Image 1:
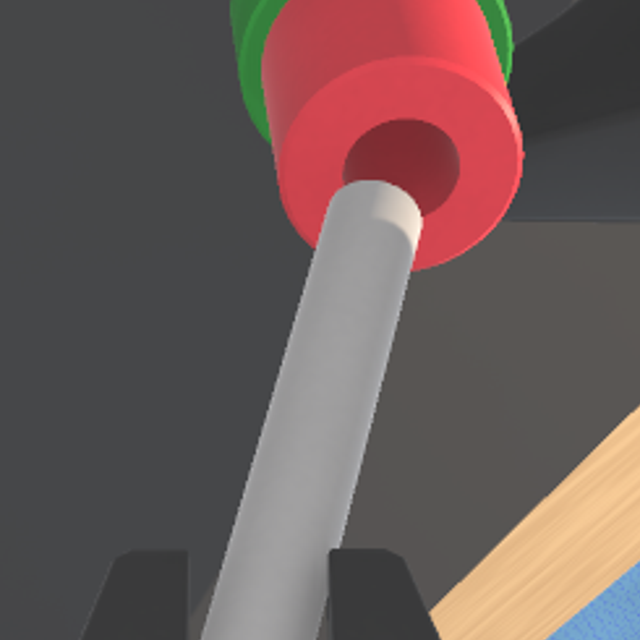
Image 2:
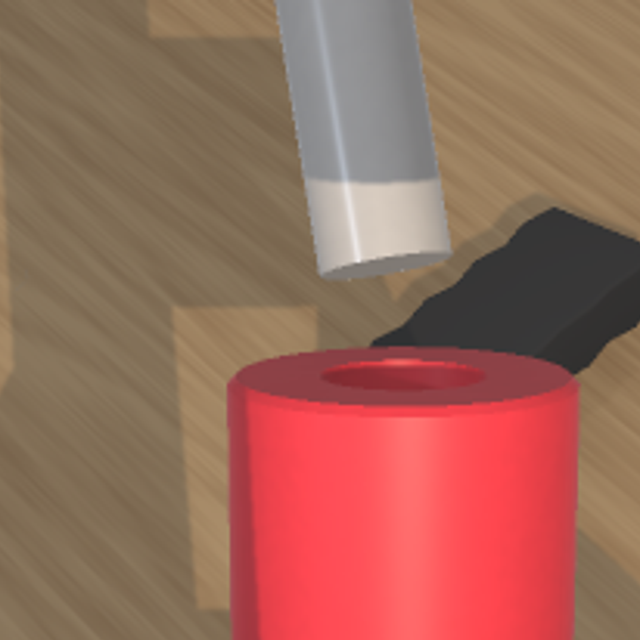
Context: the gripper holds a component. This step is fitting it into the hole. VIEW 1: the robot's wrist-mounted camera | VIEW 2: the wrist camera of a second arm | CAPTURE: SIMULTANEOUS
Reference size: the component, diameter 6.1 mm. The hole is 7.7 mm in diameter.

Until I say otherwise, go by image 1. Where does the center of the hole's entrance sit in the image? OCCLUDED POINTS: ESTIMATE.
[401, 171]
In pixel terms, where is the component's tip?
[374, 218]
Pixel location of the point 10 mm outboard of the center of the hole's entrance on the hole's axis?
[420, 254]
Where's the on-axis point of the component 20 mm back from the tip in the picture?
[315, 434]
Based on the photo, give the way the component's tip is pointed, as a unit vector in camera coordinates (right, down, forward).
[0.22, -0.76, 0.62]
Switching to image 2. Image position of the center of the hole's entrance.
[403, 375]
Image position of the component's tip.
[385, 265]
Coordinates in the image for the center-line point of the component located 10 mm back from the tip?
[350, 45]
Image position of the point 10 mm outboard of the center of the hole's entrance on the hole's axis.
[404, 150]
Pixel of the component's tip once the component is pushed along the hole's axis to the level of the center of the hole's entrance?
[385, 366]
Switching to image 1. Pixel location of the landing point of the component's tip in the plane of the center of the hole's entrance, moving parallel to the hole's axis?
[366, 181]
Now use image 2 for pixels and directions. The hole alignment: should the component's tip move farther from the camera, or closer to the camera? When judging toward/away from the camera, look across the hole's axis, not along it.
closer
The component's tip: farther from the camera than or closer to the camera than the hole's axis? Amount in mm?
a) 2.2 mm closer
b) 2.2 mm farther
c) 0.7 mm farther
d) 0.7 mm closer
b
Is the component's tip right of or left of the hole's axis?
left
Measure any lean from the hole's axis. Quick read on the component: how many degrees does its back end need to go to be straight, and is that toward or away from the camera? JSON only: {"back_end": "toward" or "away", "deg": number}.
{"back_end": "toward", "deg": 15}
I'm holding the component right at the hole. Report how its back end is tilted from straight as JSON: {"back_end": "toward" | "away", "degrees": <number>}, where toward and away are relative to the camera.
{"back_end": "away", "degrees": 15}
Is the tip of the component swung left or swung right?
It's swung right.
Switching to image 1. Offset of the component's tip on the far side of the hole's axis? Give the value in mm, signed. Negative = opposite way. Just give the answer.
+0.1
